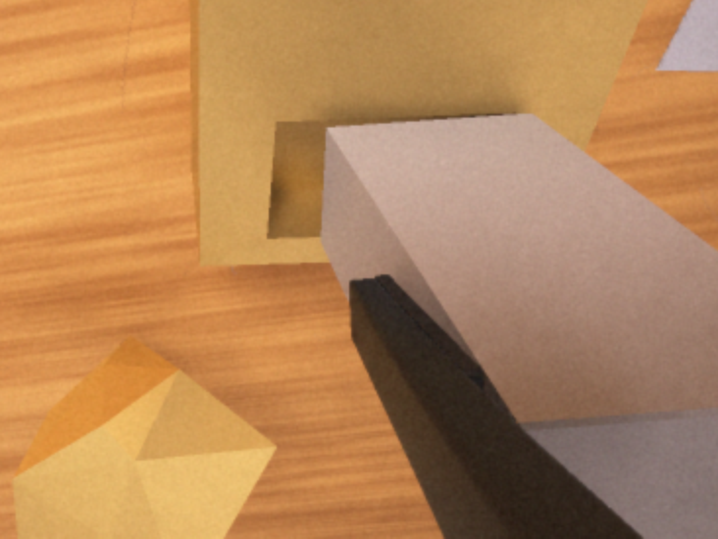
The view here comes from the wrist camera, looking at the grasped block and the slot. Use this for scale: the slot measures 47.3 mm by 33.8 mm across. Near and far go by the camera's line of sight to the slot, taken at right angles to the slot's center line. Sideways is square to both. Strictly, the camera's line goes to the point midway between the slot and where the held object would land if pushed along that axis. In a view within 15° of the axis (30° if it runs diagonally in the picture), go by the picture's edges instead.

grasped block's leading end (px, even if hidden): (421, 178)
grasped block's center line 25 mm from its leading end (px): (485, 257)
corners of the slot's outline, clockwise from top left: (275, 121), (516, 113), (477, 232), (266, 238)
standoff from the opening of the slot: 4.1 mm
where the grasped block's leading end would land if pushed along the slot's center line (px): (414, 164)
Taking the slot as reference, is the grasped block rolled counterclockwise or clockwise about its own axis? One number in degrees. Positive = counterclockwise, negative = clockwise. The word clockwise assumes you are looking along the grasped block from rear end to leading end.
0.3
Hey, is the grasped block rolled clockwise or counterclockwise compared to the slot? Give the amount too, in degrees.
counterclockwise, 0.3°
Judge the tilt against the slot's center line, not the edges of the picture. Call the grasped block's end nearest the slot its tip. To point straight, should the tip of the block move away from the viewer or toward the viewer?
toward
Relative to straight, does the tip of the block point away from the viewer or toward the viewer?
away
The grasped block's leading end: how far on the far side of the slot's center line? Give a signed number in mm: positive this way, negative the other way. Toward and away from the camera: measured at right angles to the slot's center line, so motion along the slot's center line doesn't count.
-1.1
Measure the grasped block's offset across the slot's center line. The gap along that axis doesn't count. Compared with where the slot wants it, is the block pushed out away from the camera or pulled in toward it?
Pulled in
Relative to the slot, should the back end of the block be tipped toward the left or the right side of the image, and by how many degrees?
Toward the left side, 7.6 degrees
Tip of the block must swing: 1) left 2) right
2
